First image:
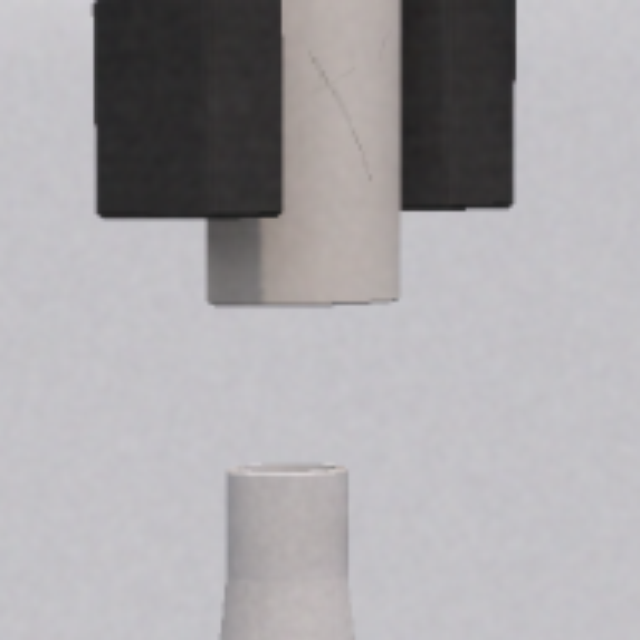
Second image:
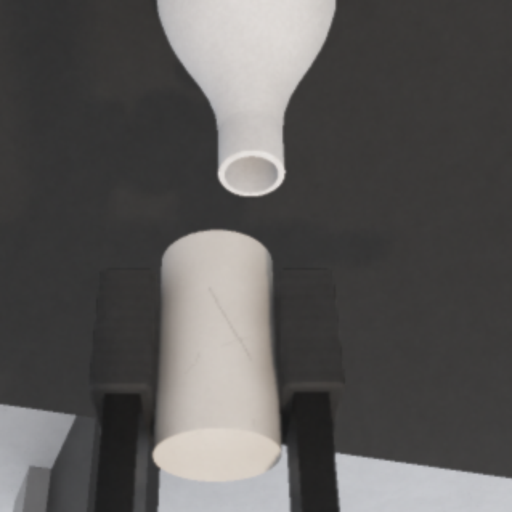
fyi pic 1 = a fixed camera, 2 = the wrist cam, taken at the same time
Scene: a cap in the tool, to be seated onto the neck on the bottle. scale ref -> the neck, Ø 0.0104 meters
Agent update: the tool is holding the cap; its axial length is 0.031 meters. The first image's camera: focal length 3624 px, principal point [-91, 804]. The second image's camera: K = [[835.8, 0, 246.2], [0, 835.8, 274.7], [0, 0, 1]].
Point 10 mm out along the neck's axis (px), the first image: [286, 350]
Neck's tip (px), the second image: [251, 174]
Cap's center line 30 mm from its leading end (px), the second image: [217, 446]
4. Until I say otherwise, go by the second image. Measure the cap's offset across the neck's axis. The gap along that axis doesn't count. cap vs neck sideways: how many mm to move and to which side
5.5 mm, right
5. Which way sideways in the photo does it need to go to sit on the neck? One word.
right
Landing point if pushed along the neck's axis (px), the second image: [217, 195]
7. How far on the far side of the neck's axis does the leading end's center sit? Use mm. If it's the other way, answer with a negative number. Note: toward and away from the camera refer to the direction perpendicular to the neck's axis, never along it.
4.8
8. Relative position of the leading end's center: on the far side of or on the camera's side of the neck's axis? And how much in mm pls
Far side, 4.8 mm
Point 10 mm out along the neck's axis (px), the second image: [253, 224]
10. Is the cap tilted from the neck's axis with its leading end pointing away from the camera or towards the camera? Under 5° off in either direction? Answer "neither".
neither
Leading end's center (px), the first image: [303, 302]
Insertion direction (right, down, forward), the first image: [0.02, 0.98, 0.17]
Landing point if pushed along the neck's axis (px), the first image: [303, 461]
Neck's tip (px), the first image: [286, 468]
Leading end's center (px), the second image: [217, 263]
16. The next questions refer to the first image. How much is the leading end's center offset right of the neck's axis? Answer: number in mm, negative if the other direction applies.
1.4
